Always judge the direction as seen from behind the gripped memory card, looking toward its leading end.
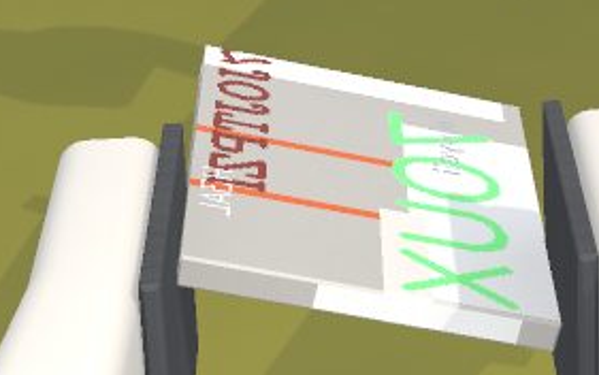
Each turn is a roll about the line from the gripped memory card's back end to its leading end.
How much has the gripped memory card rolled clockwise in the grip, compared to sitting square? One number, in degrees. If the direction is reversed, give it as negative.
16
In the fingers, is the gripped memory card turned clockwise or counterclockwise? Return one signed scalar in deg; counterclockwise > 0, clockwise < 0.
-16
